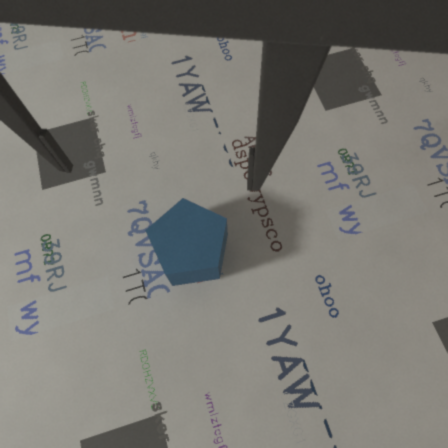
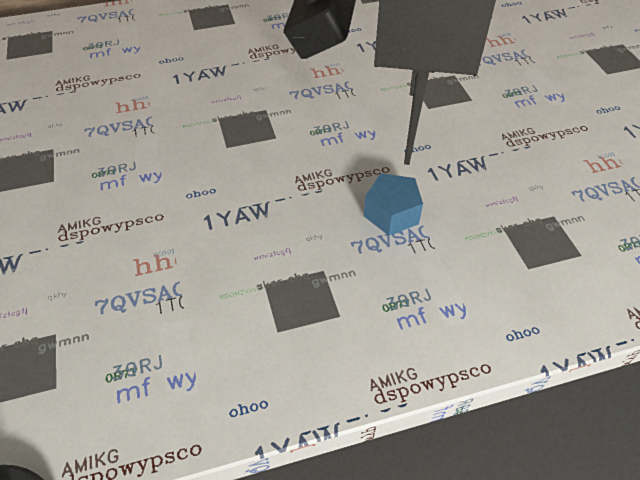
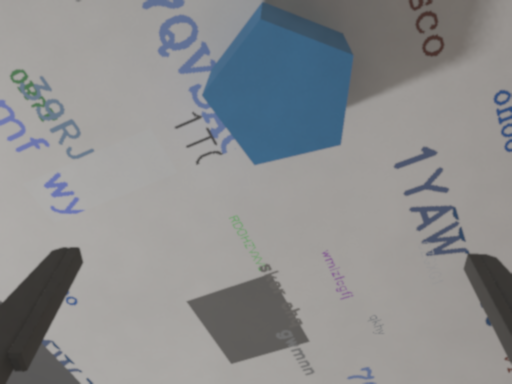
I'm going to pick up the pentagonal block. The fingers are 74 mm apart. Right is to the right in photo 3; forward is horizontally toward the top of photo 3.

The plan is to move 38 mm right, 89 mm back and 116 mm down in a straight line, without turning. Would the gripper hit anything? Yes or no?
Yes
